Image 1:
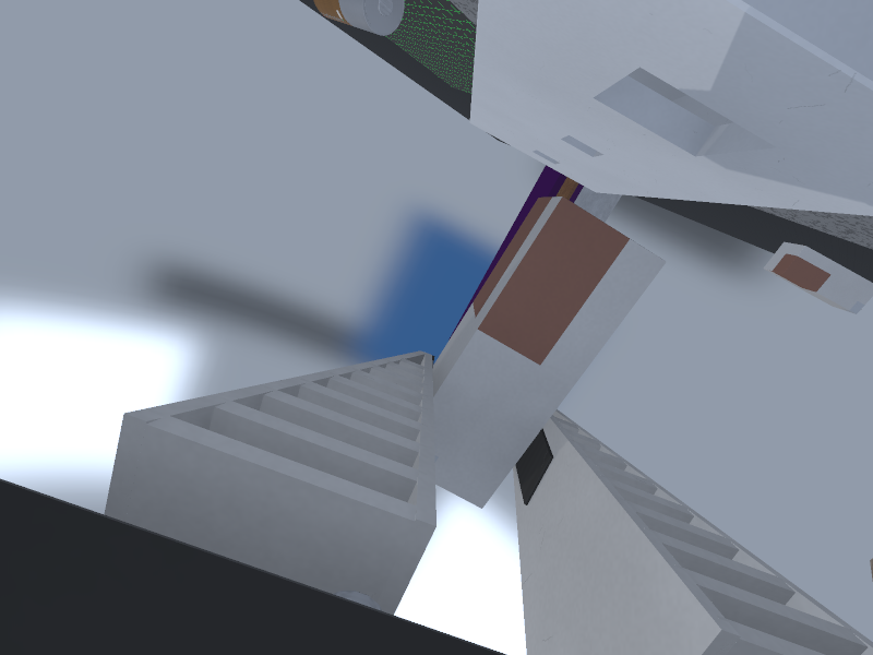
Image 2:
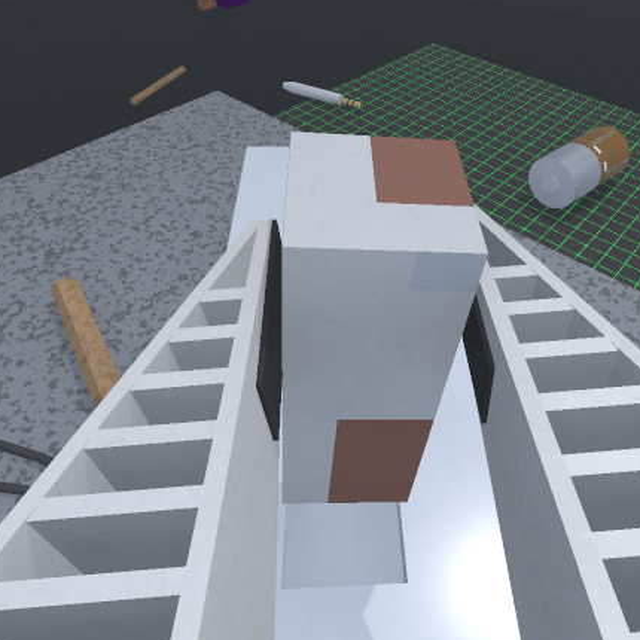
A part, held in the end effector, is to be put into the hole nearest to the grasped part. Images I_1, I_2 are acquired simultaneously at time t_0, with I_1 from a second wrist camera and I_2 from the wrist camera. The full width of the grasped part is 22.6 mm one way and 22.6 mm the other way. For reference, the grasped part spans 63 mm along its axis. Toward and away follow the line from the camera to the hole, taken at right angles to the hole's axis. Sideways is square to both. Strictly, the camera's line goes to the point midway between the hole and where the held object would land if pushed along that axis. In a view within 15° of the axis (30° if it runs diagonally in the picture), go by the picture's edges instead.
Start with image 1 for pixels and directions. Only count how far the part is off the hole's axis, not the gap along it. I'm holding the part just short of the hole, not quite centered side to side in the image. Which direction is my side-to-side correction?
Rightward.

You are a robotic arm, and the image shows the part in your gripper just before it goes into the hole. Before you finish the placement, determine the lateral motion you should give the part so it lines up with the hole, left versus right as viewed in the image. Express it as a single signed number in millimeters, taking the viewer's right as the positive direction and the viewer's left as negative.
+1.5 mm

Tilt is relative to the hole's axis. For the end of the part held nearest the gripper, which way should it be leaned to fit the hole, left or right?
right

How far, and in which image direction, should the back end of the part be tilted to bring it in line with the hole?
2° to the right

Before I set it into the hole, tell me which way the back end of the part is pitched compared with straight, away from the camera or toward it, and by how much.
Toward the camera by 4°

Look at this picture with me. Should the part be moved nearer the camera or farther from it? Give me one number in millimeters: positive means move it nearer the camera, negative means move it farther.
+5.1 mm
